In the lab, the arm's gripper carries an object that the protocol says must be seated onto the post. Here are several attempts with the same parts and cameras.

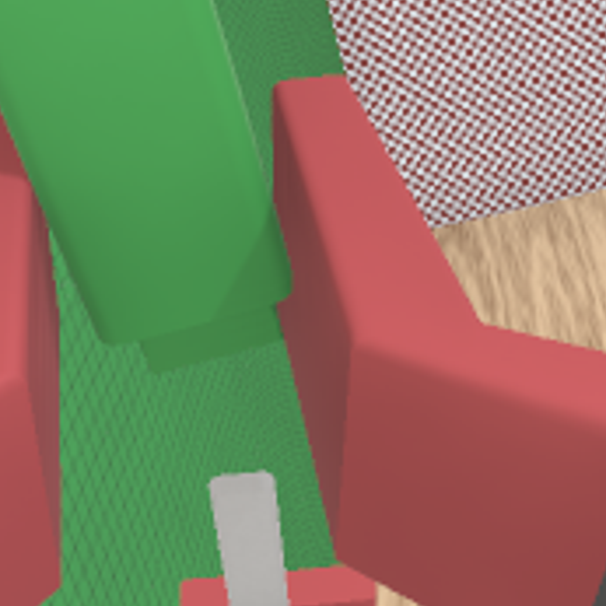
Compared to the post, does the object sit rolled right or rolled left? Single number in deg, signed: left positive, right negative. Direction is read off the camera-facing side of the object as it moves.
-6
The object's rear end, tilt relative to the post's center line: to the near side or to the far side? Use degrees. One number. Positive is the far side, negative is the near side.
0
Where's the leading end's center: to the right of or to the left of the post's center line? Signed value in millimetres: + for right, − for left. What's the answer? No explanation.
-0.4
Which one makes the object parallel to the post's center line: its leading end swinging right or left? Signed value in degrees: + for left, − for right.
8

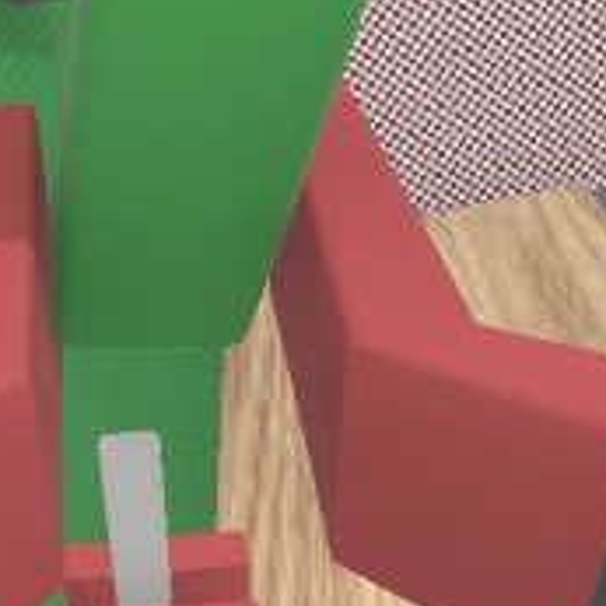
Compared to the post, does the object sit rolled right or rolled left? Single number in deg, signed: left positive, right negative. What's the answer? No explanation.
0
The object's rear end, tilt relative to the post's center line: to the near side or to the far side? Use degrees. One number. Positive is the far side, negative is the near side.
-18
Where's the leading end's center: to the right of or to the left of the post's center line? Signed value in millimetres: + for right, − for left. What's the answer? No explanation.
1.6
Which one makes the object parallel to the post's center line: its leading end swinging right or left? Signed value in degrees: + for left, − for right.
-9

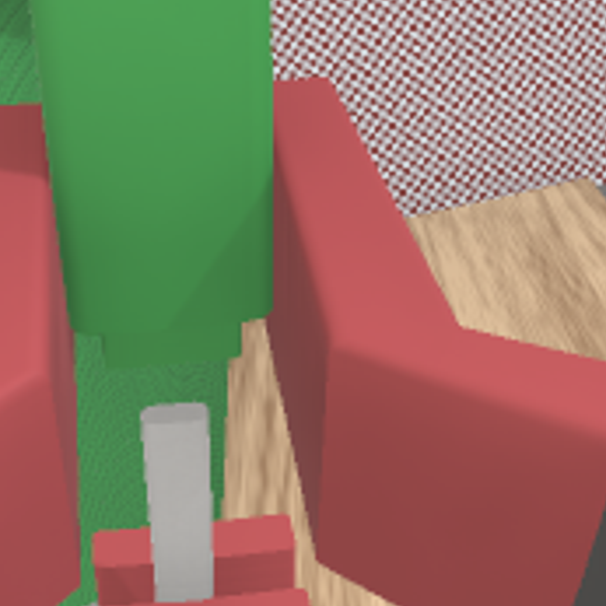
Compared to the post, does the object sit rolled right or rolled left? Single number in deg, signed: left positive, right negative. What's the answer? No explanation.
0
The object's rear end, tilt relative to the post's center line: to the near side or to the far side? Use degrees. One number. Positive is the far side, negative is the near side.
0
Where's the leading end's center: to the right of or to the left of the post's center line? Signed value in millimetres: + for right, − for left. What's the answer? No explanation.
0.0
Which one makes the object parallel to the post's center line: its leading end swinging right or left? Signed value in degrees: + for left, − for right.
0

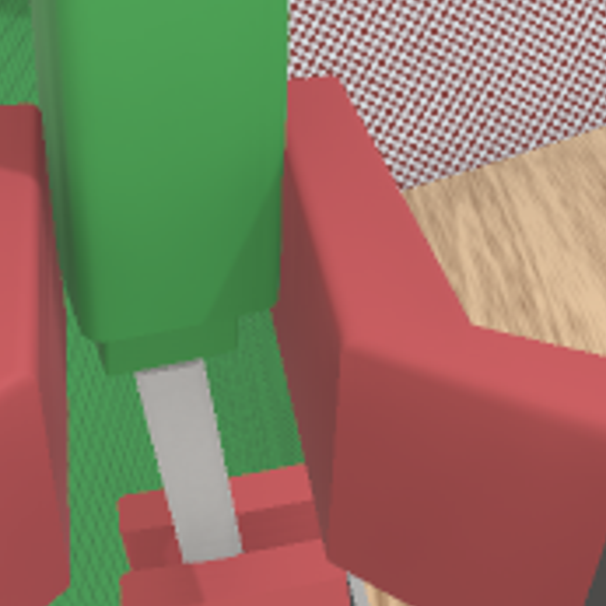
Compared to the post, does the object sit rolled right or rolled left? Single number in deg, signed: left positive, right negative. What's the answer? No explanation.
-11
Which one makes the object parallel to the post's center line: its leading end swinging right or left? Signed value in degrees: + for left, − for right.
-8

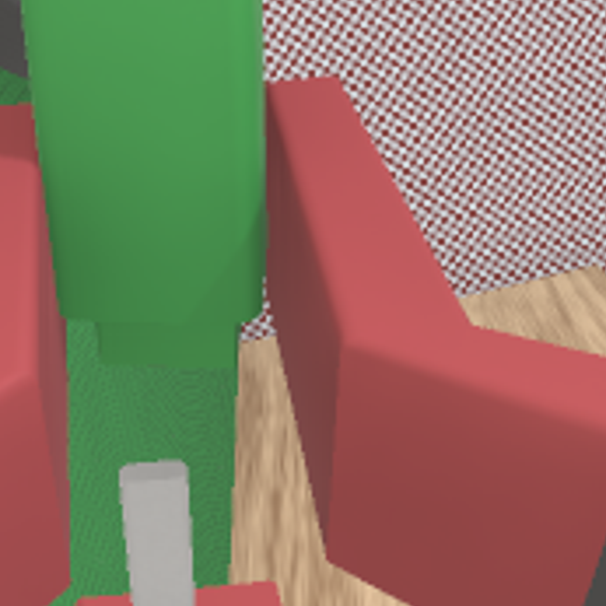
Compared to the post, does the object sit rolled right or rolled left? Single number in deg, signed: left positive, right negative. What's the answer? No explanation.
10
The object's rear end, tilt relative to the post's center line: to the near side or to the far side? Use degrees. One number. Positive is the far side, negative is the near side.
0
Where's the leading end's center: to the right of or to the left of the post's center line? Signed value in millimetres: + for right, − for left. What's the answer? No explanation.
2.5
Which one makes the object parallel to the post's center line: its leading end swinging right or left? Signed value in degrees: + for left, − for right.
0

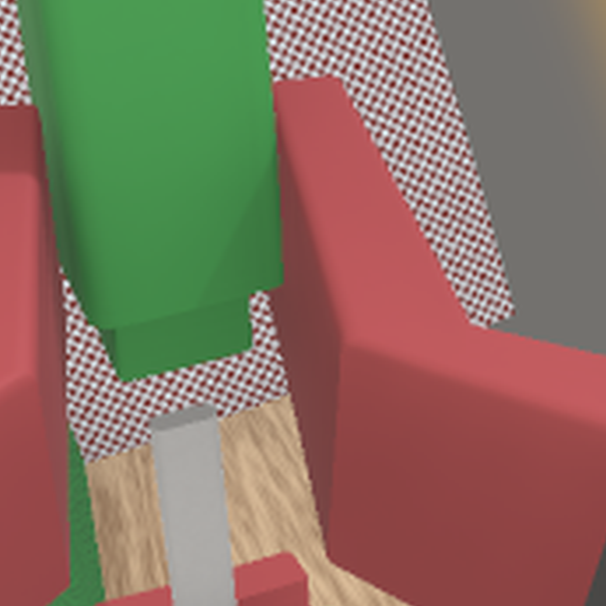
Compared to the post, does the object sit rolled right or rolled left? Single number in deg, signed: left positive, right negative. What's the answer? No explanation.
0
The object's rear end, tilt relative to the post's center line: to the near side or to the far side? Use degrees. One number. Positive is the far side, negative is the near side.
0
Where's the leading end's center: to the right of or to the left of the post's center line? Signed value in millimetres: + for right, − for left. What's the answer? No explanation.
0.0
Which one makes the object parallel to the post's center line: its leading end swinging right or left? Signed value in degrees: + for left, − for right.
0

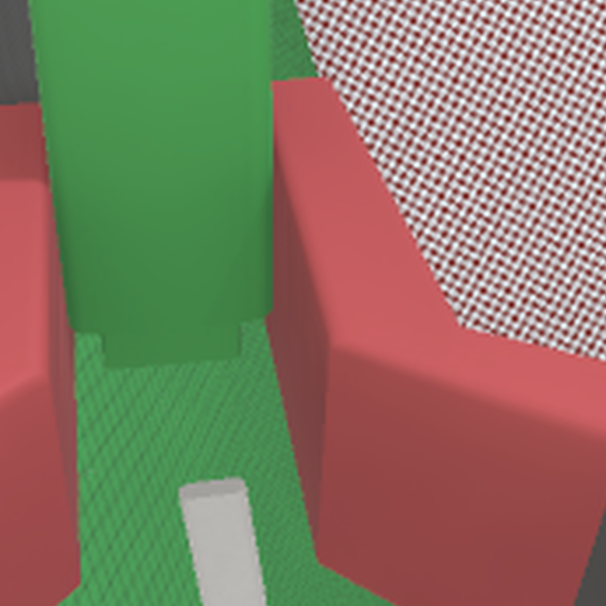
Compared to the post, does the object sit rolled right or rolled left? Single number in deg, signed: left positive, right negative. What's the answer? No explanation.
-5
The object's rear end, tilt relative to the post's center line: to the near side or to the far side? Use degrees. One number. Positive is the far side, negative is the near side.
-13
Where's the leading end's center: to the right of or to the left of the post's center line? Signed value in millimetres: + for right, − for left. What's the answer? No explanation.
-1.0
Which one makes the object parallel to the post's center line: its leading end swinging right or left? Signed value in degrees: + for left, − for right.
-6

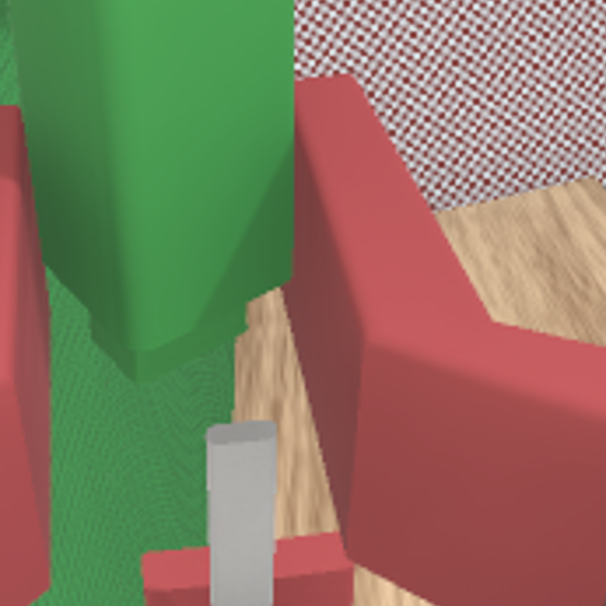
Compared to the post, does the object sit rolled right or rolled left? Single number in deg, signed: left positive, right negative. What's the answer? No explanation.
-29
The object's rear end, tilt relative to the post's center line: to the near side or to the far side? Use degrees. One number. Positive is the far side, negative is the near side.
0
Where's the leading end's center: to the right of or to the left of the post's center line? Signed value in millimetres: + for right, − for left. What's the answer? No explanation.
-5.8
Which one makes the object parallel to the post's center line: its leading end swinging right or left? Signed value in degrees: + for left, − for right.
0
